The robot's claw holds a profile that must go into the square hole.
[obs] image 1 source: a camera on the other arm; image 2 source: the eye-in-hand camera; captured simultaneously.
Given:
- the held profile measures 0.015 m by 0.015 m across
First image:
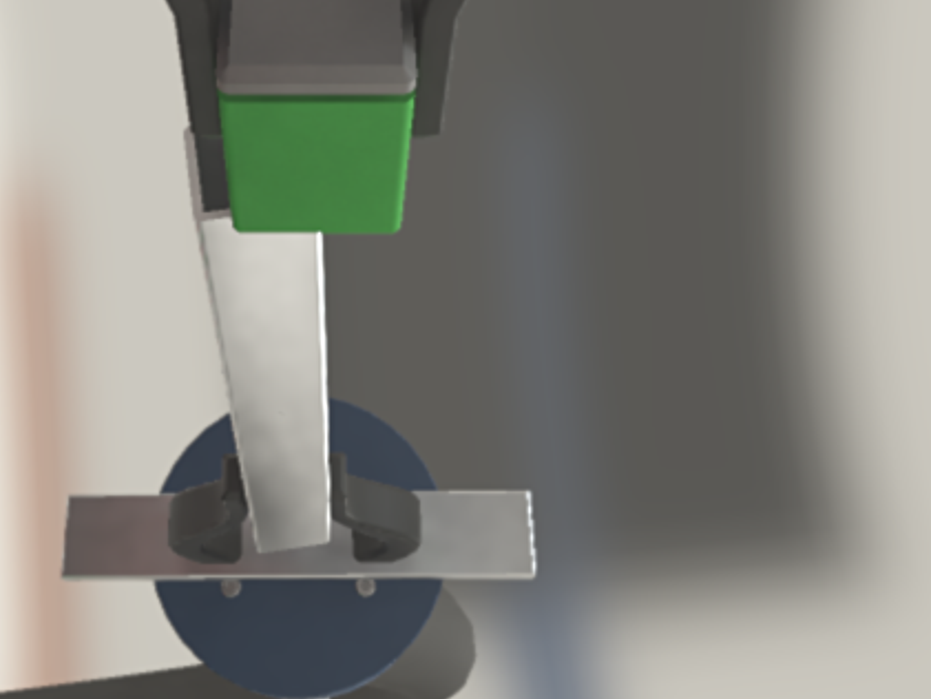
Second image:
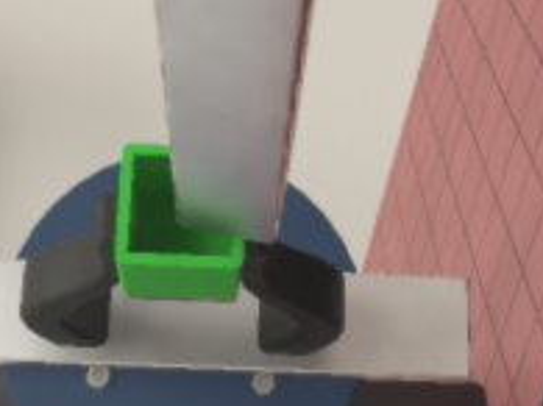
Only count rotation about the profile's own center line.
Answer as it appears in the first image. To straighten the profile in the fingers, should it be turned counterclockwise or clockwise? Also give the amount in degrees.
8.9 degrees clockwise
